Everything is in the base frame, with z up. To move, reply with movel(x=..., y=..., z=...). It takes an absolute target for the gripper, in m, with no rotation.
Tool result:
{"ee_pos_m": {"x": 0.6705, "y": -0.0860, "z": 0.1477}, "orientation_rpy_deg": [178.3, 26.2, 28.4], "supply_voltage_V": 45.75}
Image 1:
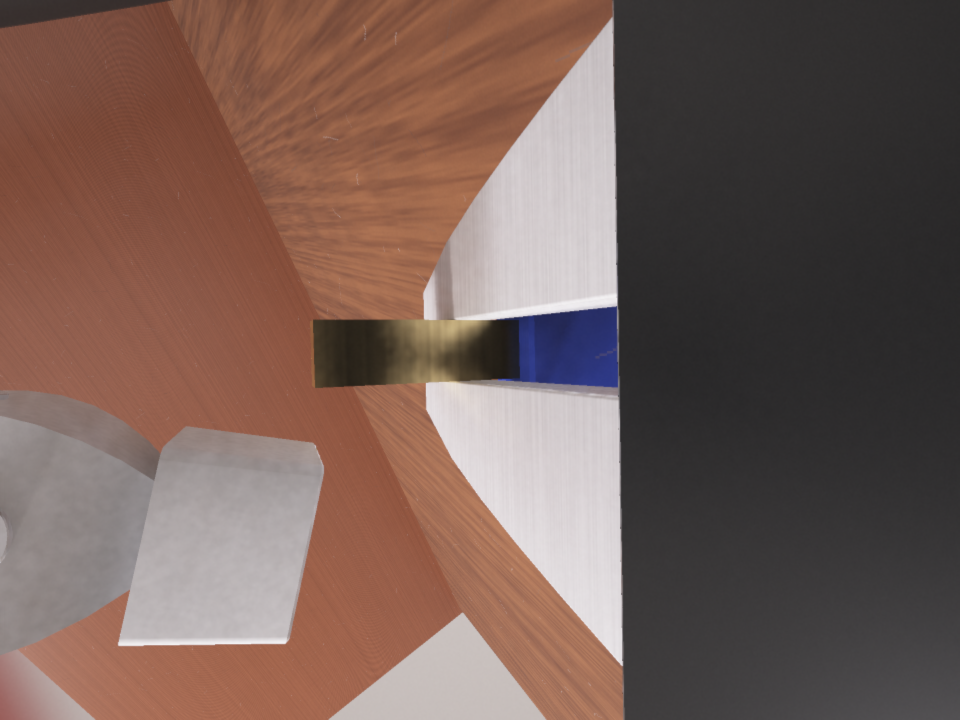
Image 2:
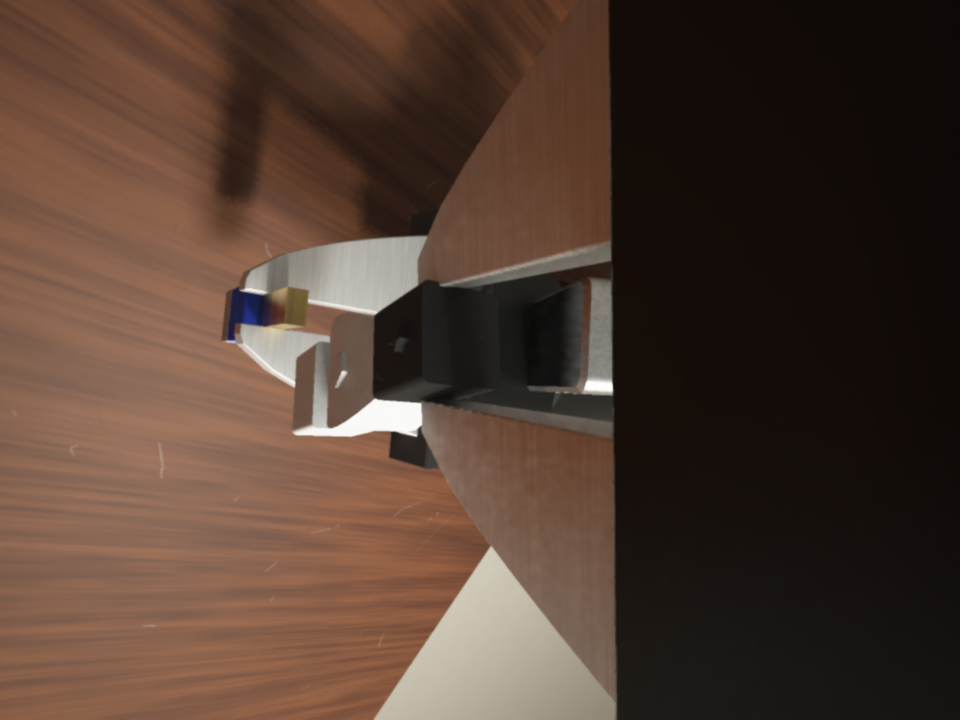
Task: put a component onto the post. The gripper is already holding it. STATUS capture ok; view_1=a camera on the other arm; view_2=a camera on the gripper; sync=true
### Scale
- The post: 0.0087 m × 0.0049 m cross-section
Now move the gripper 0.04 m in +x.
movel(x=0.7105, y=-0.0860, z=0.1477)
